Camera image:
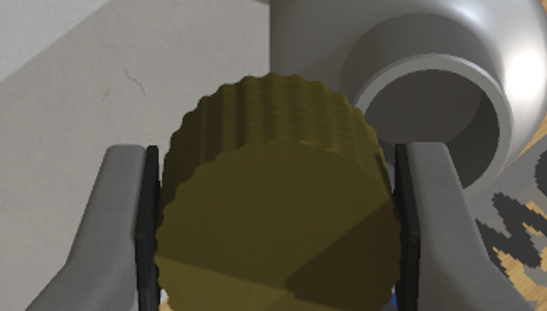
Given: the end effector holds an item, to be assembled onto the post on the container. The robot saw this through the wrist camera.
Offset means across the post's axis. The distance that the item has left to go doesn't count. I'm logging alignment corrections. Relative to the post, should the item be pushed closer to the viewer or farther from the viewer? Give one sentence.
It should be pushed closer to the viewer.
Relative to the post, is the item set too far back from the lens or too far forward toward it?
Too far back from the lens, 1.1 mm.
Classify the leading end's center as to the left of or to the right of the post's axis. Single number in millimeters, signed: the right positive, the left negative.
-20.3
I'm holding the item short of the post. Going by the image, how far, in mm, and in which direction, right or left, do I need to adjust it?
20.3 mm, right
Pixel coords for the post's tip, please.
(429, 135)
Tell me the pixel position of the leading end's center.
(274, 177)
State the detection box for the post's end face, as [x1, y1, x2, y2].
[348, 58, 510, 209]
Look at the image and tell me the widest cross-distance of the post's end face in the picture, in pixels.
163 px
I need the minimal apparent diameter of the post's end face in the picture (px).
150 px
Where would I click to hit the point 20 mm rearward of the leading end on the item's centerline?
(278, 247)
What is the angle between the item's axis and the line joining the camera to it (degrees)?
23°
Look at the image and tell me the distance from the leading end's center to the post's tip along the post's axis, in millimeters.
4.6 mm
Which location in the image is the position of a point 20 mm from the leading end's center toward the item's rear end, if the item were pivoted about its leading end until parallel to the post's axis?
(274, 248)
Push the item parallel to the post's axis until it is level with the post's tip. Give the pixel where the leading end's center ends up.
(274, 163)
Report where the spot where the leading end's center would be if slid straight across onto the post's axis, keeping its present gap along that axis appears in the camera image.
(433, 148)
